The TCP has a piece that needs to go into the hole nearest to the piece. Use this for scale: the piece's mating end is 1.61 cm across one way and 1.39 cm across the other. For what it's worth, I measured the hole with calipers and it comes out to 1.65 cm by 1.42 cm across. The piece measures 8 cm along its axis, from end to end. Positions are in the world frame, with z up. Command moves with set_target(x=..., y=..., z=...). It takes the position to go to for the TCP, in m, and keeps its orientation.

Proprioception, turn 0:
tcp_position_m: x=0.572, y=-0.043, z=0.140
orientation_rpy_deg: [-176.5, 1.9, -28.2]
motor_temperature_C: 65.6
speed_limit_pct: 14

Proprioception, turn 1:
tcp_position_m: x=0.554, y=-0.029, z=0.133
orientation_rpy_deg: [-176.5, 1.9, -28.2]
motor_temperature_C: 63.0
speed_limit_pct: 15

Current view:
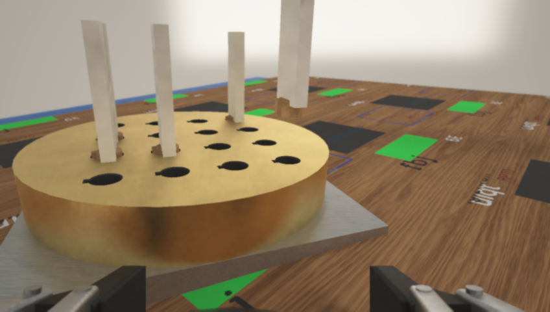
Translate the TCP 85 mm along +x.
set_target(x=0.639, y=-0.029, z=0.133)
